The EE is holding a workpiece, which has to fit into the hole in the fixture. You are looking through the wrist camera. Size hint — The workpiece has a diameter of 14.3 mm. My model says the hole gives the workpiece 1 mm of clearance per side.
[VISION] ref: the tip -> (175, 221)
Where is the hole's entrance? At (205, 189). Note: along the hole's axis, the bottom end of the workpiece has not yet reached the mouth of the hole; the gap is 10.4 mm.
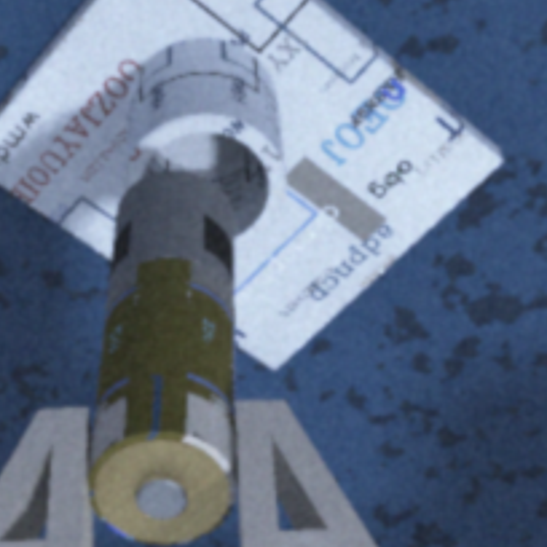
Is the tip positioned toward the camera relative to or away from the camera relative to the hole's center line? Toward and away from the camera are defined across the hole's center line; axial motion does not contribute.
toward

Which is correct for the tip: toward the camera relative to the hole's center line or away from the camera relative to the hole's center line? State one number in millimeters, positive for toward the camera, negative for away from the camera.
+1.9

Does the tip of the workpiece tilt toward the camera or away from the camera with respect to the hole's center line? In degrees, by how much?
away, 1°

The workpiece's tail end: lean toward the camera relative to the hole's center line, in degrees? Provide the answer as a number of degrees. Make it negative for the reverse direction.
+1

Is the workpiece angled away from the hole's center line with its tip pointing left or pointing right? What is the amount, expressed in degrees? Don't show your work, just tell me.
right, 1°

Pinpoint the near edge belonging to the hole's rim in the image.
(204, 131)

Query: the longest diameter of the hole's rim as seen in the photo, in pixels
129 px

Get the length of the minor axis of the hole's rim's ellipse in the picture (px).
112 px

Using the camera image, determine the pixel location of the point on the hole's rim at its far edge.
(205, 244)

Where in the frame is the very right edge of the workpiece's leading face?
(234, 221)

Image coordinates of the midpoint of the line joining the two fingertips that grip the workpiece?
(163, 428)

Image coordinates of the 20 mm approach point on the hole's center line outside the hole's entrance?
(207, 279)

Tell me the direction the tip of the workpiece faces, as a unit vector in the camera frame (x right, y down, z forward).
[0.01, -0.64, 0.76]

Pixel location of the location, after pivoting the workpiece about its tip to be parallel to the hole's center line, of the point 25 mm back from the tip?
(174, 345)

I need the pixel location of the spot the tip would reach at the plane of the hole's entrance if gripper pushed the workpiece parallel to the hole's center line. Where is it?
(175, 177)
